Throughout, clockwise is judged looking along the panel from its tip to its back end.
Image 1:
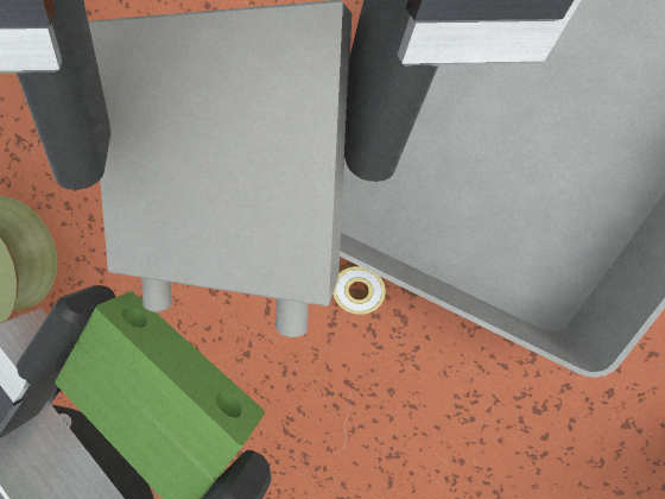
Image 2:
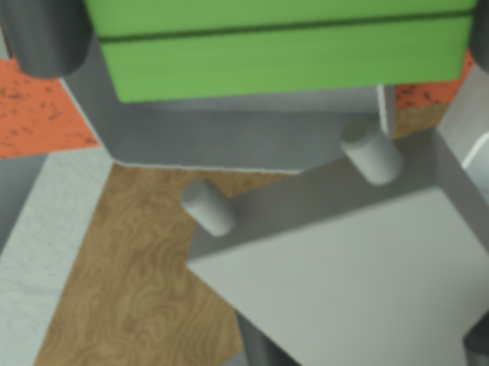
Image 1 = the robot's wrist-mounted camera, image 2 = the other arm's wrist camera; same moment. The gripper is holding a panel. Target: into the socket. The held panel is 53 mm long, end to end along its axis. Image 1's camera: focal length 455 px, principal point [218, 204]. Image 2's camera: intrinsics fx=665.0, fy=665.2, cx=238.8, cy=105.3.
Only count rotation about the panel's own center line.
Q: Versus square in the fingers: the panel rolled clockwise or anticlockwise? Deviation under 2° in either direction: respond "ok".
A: anticlockwise
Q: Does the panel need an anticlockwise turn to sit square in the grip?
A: no
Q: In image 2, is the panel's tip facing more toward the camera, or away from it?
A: toward
